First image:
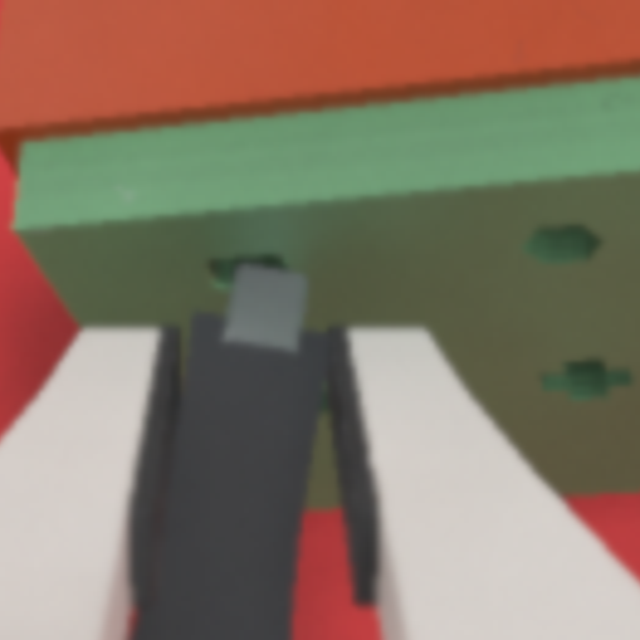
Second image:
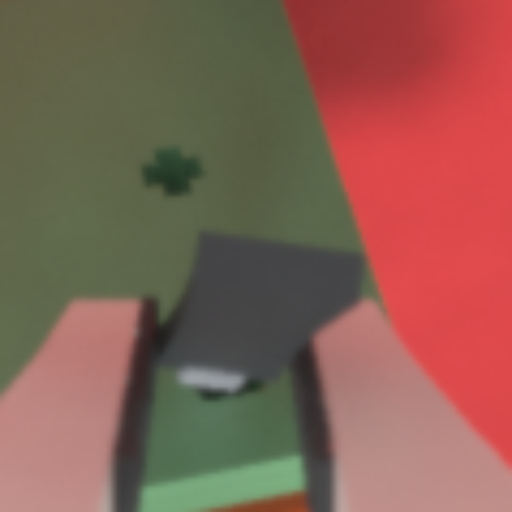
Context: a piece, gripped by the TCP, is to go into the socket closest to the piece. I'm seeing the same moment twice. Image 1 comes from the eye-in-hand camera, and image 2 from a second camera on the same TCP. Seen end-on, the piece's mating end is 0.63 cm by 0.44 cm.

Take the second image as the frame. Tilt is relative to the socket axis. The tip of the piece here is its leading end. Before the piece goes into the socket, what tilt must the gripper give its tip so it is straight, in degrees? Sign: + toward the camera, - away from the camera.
+19°

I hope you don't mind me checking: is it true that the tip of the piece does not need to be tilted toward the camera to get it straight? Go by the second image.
No

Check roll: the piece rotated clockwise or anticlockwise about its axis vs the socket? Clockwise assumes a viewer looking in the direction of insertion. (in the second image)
clockwise

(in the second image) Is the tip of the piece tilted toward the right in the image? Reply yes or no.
no

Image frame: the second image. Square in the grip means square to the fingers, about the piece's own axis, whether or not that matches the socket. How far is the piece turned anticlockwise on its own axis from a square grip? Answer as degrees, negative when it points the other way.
-7
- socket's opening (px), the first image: (248, 272)
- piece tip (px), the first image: (269, 287)
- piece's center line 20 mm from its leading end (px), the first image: (242, 454)
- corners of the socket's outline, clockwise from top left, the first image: (204, 262), (279, 255), (291, 282), (217, 288)
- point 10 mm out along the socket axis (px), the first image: (243, 376)
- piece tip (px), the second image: (209, 365)
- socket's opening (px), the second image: (228, 374)
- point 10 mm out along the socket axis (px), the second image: (233, 324)
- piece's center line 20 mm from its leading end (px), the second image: (233, 331)
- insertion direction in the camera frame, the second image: [-0.04, 0.50, 0.86]
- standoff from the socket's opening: 1 mm
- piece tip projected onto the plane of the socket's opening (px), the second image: (209, 371)
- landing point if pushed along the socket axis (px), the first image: (270, 274)

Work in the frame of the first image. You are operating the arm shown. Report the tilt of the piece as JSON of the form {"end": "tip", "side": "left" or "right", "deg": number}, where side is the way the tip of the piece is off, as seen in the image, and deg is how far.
{"end": "tip", "side": "right", "deg": 5}

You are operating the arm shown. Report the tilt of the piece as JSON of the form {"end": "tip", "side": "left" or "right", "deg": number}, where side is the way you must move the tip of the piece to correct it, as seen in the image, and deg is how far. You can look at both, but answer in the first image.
{"end": "tip", "side": "left", "deg": 5}
